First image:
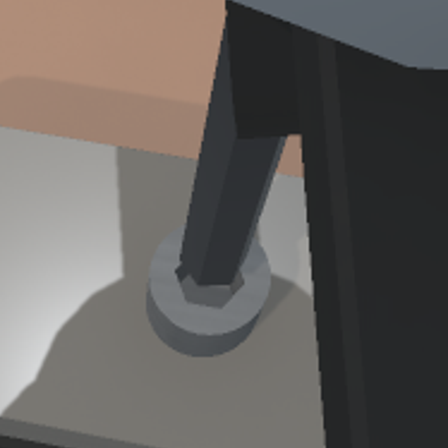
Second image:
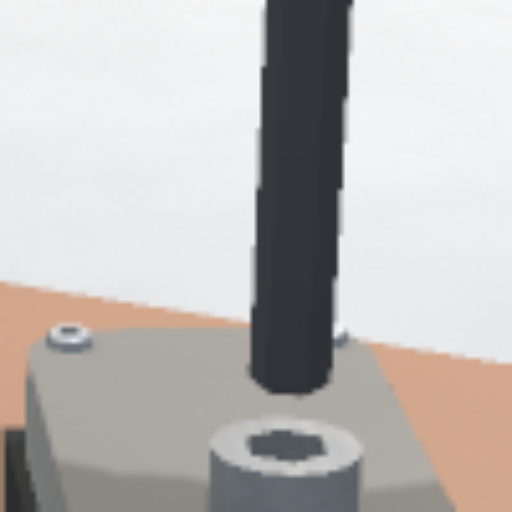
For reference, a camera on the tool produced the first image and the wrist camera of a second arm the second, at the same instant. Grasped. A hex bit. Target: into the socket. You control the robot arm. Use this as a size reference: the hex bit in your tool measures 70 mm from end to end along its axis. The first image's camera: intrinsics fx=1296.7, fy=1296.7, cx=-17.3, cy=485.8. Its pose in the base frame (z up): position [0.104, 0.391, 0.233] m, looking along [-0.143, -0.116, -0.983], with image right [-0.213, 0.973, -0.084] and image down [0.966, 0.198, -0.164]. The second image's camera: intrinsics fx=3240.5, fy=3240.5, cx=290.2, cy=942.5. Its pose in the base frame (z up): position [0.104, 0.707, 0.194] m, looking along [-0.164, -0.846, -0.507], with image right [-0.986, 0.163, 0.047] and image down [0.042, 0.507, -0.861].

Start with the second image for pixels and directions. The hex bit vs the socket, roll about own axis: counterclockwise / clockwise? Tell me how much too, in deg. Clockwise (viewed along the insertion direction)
counterclockwise, 14°
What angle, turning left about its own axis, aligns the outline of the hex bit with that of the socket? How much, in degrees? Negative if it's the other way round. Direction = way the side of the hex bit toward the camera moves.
14
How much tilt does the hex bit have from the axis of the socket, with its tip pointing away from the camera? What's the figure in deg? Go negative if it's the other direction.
0
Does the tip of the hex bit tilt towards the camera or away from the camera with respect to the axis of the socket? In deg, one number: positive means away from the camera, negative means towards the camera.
0
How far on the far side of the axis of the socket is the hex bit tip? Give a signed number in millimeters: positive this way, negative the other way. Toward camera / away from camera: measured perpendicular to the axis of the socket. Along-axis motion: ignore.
0.2
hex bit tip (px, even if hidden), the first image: (212, 258)
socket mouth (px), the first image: (209, 276)
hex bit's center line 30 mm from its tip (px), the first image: (238, 161)
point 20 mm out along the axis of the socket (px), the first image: (224, 221)
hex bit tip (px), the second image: (289, 383)
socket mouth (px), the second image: (286, 445)
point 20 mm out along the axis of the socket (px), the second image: (295, 260)
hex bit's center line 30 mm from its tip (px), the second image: (304, 95)
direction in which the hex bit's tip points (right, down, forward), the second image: [-0.05, 0.86, 0.51]
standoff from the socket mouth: 6.7 mm
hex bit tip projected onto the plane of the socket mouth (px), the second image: (286, 445)
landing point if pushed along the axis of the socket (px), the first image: (208, 275)
